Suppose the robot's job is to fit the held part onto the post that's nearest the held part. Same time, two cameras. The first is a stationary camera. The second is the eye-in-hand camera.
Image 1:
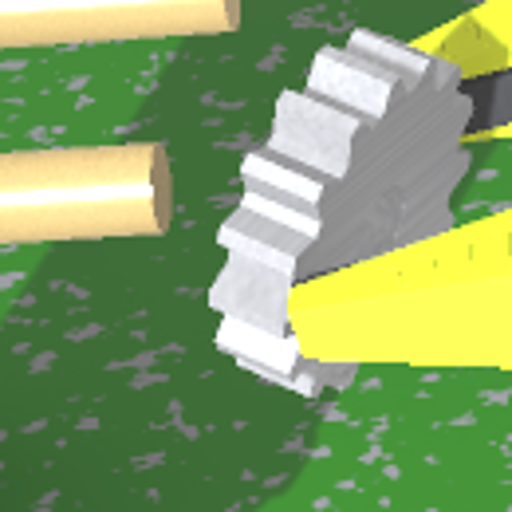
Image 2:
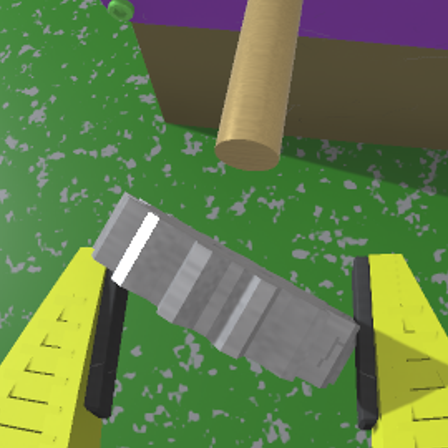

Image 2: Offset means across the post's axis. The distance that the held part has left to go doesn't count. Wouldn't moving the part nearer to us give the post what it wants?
Yes
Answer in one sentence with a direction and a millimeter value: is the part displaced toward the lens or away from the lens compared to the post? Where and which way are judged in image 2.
It is displaced 2.6 mm away from the lens.
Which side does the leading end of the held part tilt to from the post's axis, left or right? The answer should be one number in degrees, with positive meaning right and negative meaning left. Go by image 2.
20
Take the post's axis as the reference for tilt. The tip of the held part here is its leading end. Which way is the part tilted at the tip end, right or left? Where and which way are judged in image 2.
Right
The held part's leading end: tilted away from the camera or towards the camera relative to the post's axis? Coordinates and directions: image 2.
towards
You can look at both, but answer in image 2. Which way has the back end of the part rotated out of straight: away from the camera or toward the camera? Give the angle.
Away from the camera, 20°
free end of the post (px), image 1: [161, 187]
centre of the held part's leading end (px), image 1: [307, 196]
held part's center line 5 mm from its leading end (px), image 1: [350, 215]
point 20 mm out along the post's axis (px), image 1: [360, 174]
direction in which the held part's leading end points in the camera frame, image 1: [-0.84, -0.32, 0.44]
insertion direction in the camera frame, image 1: [-0.97, 0.09, 0.21]
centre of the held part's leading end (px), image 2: [244, 261]
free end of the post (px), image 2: [246, 155]
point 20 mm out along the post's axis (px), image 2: [221, 298]
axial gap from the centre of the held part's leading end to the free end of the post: 14.0 mm
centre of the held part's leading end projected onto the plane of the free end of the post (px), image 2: [259, 167]
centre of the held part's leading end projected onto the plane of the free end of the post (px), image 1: [168, 205]
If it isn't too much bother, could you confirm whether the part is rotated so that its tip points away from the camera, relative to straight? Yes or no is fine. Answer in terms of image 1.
Yes
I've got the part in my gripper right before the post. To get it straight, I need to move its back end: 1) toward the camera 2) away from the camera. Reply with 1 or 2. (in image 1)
2
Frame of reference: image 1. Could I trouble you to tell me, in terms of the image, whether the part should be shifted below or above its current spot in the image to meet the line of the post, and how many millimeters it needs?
Above, 1.8 mm
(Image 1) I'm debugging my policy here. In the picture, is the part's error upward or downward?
Downward
